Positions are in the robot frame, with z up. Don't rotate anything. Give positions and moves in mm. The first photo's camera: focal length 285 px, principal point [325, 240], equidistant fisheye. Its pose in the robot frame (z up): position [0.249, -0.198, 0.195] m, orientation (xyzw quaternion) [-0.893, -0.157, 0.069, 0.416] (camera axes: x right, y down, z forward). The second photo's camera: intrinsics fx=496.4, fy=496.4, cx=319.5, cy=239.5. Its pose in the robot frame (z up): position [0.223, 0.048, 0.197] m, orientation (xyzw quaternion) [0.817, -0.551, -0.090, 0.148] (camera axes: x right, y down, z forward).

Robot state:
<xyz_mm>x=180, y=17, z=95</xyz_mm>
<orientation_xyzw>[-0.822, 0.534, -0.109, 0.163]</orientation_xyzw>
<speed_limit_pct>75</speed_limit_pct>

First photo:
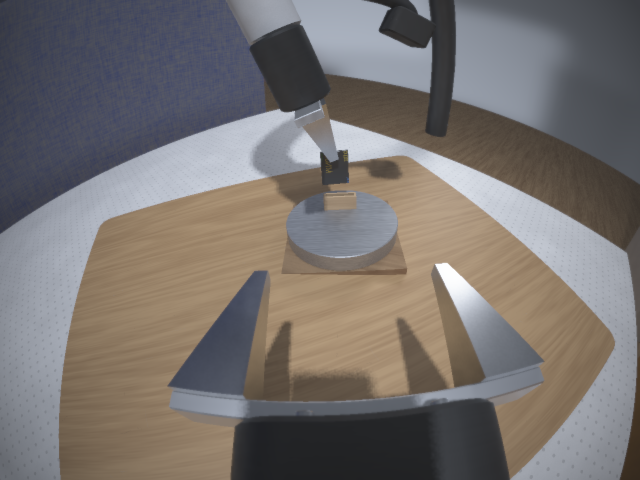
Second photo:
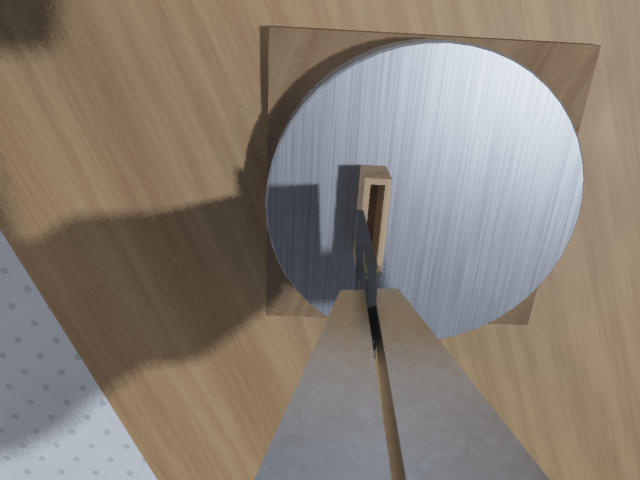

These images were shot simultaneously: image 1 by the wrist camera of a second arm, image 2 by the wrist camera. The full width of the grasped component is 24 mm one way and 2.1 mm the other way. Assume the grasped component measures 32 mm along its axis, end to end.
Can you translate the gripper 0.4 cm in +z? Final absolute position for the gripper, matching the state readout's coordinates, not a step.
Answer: x=180, y=17, z=99
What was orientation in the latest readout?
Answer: [-0.822, 0.534, -0.109, 0.163]
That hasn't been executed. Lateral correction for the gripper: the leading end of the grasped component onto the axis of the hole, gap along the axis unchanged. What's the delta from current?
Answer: x=4, y=-3, z=0
